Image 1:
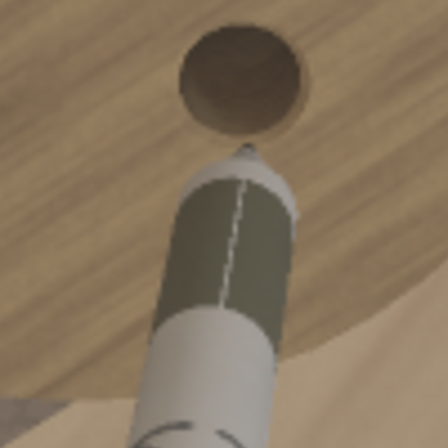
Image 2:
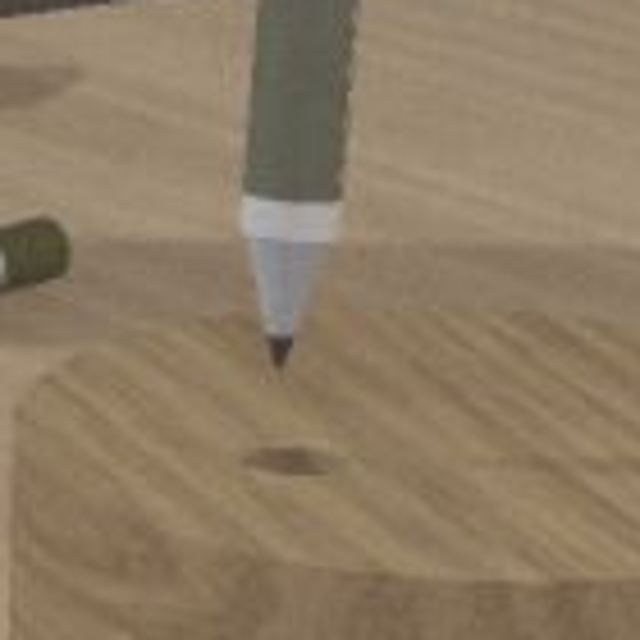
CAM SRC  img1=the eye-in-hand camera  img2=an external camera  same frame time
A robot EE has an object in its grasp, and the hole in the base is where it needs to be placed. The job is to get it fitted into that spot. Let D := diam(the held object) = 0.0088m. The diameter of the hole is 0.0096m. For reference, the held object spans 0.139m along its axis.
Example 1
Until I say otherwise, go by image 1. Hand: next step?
Swing the object's back end 7 degrees right, pivoting on its leading end. Move the object 1.8 mm toward the camera. Then guide it straight in.
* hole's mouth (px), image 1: (240, 84)
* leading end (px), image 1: (248, 148)
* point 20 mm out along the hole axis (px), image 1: (254, 195)
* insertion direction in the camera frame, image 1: [-0.04, -0.31, 0.95]
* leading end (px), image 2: (278, 366)
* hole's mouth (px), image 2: (294, 455)
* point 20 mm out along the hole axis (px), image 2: (303, 238)
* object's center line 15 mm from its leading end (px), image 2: (292, 198)
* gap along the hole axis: 8.1 mm
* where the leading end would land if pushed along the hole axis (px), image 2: (274, 454)
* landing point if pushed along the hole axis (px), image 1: (242, 104)
